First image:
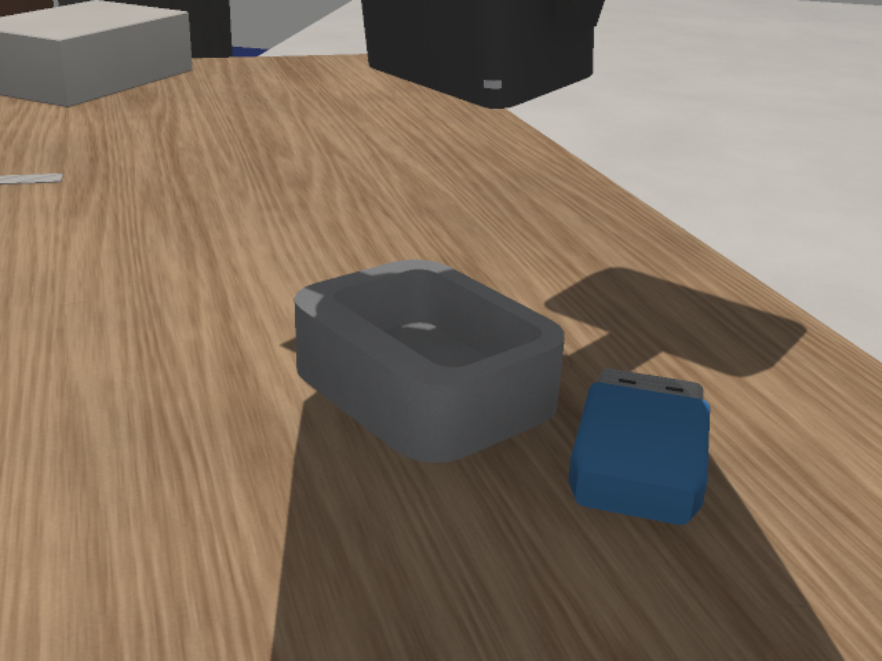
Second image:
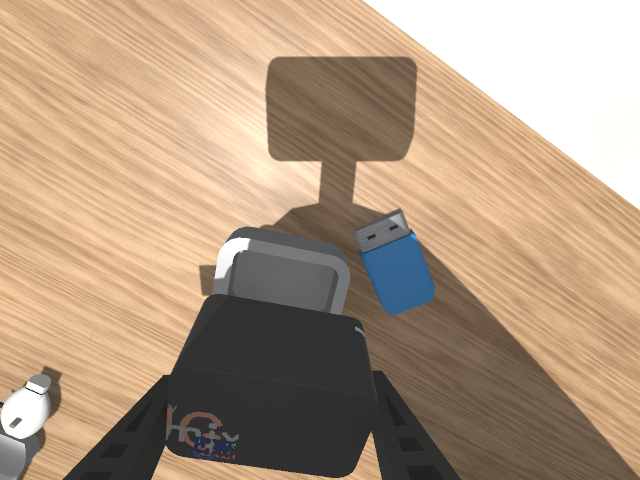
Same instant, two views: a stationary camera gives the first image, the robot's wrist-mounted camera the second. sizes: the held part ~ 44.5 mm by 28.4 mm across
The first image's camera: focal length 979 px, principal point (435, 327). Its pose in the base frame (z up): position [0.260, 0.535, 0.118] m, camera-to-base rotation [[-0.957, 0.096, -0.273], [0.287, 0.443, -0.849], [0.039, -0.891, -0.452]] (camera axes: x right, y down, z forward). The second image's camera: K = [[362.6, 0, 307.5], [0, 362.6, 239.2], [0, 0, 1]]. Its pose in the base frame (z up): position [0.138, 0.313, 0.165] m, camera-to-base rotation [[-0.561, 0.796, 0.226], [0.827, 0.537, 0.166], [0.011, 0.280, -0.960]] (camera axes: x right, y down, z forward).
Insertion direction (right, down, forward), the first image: [-0.04, 0.89, 0.45]
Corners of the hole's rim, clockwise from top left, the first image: (324, 293), (423, 265), (551, 334), (447, 372)
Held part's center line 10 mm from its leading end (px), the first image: (474, 20)
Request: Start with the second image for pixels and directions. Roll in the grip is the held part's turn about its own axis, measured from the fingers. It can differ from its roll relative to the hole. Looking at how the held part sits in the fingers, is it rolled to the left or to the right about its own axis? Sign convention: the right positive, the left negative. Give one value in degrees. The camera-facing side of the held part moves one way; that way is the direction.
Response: 13
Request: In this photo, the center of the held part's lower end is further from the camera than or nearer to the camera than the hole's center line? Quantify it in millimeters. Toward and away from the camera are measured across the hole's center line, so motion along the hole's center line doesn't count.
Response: Nearer, 8 mm
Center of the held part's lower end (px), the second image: (278, 345)
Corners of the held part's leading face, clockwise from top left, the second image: (204, 290), (367, 319), (342, 392), (196, 369)
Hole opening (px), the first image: (434, 313)
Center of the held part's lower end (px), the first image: (476, 68)
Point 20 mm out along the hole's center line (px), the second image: (278, 311)
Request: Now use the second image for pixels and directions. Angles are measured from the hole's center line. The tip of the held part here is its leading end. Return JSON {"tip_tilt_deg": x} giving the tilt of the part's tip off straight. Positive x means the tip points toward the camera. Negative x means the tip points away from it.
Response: {"tip_tilt_deg": 9}
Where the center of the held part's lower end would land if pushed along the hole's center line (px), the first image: (463, 306)
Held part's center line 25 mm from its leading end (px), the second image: (269, 422)
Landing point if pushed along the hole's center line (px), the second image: (287, 273)
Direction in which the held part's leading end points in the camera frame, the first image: [0.08, 0.83, 0.55]
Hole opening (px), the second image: (281, 290)
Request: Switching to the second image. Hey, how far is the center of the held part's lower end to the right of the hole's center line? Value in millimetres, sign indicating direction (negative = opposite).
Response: 1
